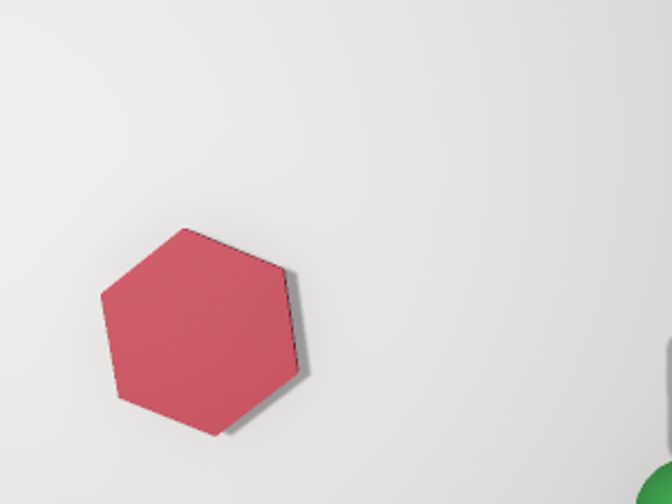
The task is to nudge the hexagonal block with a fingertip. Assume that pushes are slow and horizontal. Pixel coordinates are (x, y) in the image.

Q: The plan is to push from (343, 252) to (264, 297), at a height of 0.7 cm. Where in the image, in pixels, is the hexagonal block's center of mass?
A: (202, 332)

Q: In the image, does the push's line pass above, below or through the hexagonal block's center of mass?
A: Through it

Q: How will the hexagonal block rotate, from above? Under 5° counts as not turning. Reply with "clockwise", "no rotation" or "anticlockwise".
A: no rotation
